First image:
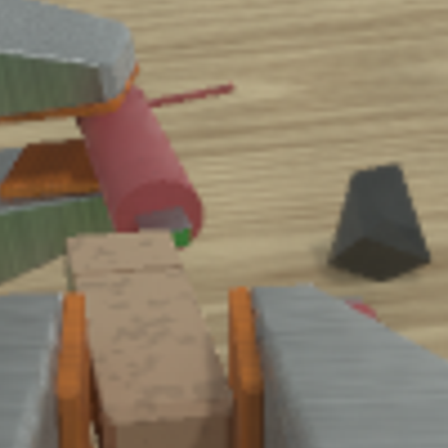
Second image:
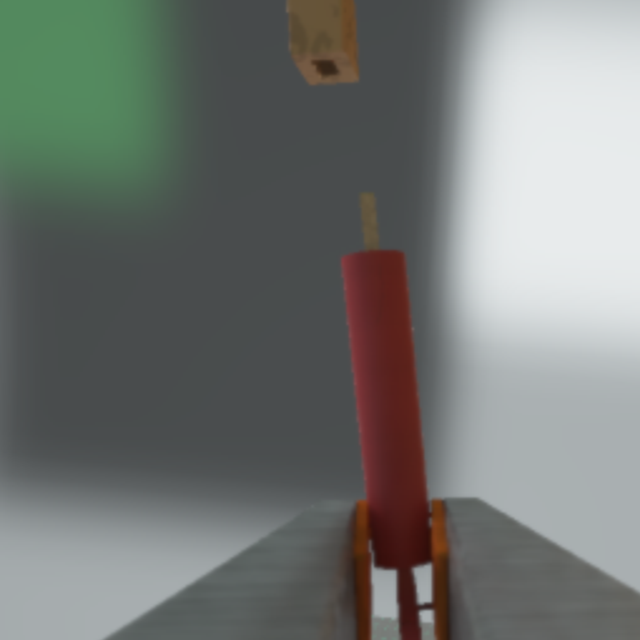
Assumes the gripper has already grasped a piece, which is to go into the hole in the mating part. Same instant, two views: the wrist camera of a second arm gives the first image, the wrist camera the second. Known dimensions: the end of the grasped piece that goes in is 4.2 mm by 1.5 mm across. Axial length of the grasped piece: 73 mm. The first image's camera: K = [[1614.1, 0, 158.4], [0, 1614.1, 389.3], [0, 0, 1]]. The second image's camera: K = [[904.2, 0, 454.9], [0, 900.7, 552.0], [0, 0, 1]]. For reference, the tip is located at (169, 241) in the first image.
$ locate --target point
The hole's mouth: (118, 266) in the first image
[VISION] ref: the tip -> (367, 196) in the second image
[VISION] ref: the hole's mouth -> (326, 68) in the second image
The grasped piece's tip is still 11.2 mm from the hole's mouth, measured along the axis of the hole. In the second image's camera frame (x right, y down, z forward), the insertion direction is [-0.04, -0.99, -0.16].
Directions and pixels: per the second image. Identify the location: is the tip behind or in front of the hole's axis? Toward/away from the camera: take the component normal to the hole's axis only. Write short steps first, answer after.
The second image: tip at (367, 196), hole at (326, 68)
The first image: tip at (169, 241), hole at (118, 266)
Let g be the gap along the axis, d the offset away from the second image's camera, and s the offset to the right in the second image
s ≈ 3.5 mm
In the second image it looks 12.2 mm out along the axis: 0.94 g + 0.33 d - 0.01 s = 12.2
In the first image it looks 4.6 mm across the axis (right is positive): 1.0 d - 0.06 s = 4.6
Solving: g = 11.3 mm, d = 4.8 mm
=> Behind

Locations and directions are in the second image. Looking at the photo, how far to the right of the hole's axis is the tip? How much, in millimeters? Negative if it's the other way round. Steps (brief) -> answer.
Tip at (367, 196), hole at (326, 68)
Gap along the axis ≈ 11.2 mm
Pushed straight in, it lands at (361, 85)
Its miss has a component of 34.2 px to the right
Scale that way ≈ 9.81 px/mm
Offset = 34.2 / 9.81 = 3.5 mm
=> 3.5

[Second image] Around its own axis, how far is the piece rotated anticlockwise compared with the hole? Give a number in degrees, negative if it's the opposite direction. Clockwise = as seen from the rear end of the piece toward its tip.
-8

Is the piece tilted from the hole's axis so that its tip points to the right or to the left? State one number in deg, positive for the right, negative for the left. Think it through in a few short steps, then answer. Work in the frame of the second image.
Tip at (367, 196)
30 mm back along its center line: (395, 474)
If it were straight, that would be at (382, 475)
The difference has a component of 13.0 px to the right
At about 8.92 px/mm, that's 13.0 / 8.92 = 1.5 mm
Its rear end leans asin(1.5 / 30) = 3° that way, so its tip points to the left
=> -3
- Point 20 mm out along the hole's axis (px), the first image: (94, 181)
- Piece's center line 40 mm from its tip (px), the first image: (118, 125)
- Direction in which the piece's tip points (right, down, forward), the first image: [0.13, 0.39, -0.91]
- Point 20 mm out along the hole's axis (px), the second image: (338, 275)
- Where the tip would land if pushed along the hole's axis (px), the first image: (188, 292)

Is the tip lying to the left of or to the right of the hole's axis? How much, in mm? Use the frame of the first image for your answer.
Right, 4.4 mm
